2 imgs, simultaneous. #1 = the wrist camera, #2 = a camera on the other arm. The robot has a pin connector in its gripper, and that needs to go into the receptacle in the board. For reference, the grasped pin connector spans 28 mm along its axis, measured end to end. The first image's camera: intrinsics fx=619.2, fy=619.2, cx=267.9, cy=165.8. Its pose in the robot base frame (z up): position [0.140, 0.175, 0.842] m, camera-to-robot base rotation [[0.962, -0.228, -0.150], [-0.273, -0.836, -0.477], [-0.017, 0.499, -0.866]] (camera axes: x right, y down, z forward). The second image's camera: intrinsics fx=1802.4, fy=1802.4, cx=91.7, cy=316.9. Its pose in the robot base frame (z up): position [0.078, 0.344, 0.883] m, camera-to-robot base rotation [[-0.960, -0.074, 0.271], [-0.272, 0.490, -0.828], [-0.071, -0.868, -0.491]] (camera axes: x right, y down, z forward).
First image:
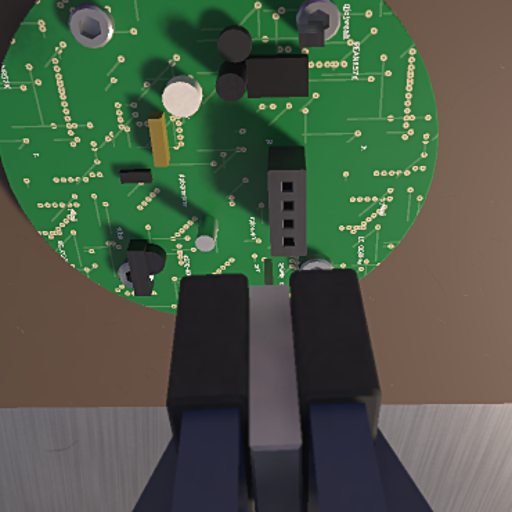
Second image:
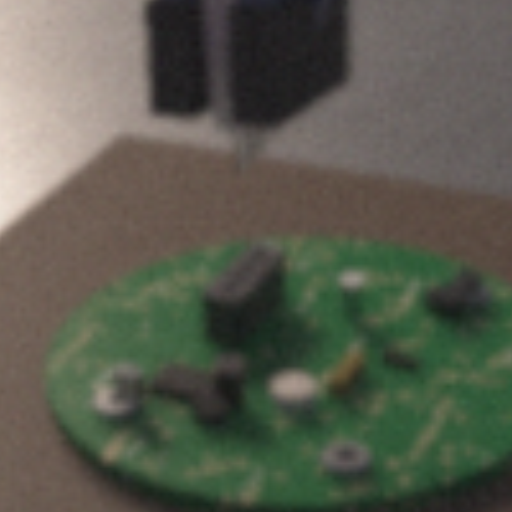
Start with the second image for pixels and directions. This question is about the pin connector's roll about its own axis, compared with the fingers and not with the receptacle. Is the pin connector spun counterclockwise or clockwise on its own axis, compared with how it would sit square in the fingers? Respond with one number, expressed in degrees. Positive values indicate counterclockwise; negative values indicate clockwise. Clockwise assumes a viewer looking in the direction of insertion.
0
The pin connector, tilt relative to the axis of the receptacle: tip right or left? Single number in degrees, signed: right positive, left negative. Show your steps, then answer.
Tip at (257, 157)
10 mm back along its center line: (252, 89)
If it were straight, that would be at (255, 90)
The difference has a component of 3.0 px left
At about 7.46 px/mm, that's 3.0 / 7.46 = 0.4 mm
Its rear end leans asin(0.4 / 10) = 2° that way, so its tip points right
So: 2
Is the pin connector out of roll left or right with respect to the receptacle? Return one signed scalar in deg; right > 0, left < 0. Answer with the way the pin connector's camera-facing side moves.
0
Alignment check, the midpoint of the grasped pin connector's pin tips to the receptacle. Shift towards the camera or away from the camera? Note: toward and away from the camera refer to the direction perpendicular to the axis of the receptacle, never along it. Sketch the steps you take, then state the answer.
The second image: tip at (257, 157), receptacle at (243, 271)
The first image: tip at (269, 293), receptacle at (287, 215)
Let g be the gap along the axis, d the offset away from the second image's camera, and s the offset to the right in the second image
s ≈ 2.4 mm
In the second image it looks 15.5 mm out along the axis: 0.88 g + 0.47 d = 15.5
In the first image it looks -2.6 mm across the axis (right is positive): 0.44 d - 0.9 s = -2.6
Solving: g = 18.1 mm, d = -1.0 mm
So: away
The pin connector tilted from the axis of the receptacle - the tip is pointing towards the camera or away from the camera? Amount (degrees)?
1 deg towards
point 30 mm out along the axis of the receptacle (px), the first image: (290, 362)
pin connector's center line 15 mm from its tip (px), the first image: (273, 384)
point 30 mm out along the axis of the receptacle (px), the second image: (237, 75)
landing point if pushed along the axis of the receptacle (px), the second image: (260, 274)
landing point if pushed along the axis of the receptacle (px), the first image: (271, 215)
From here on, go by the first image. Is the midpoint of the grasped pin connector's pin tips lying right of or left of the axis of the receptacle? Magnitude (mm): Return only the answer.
2.6 mm left
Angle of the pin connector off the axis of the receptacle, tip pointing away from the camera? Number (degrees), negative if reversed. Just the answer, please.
0
